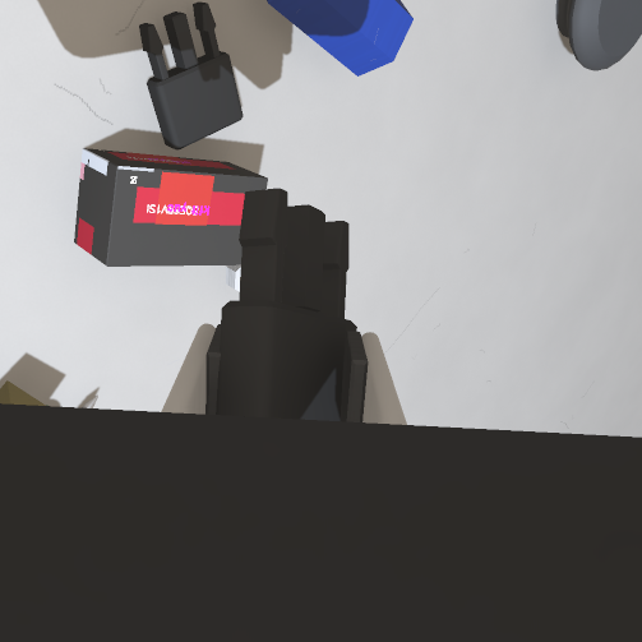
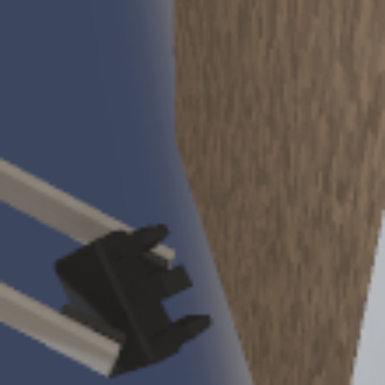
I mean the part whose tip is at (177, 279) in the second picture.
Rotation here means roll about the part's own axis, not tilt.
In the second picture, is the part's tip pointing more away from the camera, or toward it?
toward
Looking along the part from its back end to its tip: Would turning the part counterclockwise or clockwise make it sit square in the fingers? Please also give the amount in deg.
clockwise, 30 deg
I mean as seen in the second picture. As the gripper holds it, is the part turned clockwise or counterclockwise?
clockwise
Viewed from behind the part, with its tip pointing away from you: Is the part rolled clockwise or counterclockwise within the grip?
counterclockwise
